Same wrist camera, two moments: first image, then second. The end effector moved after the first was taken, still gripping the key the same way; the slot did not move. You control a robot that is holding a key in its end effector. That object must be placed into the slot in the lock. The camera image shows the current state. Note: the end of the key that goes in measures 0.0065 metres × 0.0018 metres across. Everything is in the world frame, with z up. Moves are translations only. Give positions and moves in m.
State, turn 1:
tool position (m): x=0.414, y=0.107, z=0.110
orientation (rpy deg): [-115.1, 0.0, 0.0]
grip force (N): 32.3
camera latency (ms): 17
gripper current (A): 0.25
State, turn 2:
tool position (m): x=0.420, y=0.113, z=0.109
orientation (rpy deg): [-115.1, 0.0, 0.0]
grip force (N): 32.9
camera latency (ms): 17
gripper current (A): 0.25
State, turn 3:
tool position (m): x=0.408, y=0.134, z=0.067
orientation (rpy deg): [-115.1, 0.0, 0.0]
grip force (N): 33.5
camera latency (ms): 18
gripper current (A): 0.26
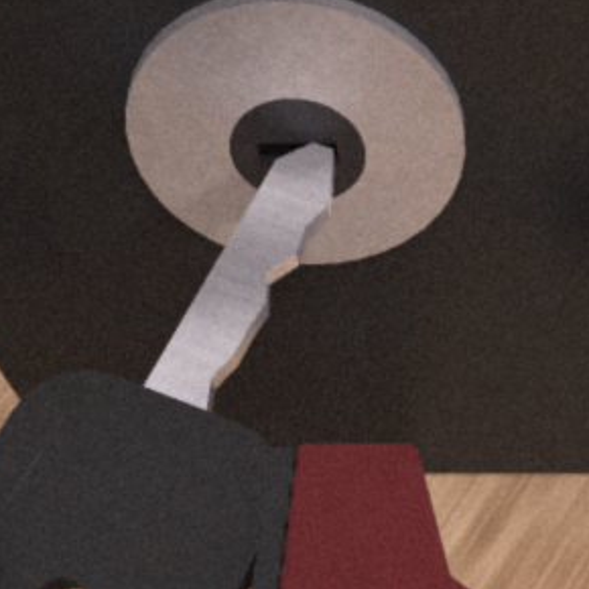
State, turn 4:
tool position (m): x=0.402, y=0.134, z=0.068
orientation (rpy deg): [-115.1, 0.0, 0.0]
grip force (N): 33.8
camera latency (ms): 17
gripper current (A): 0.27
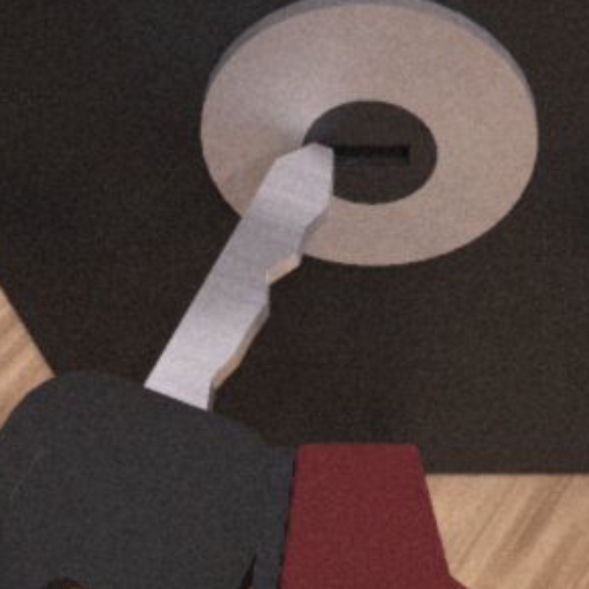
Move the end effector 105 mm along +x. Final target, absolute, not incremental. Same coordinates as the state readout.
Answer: x=0.507, y=0.134, z=0.068
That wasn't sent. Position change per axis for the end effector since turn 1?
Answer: x=-0.012, y=0.027, z=-0.042
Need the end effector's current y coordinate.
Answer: 0.134 m
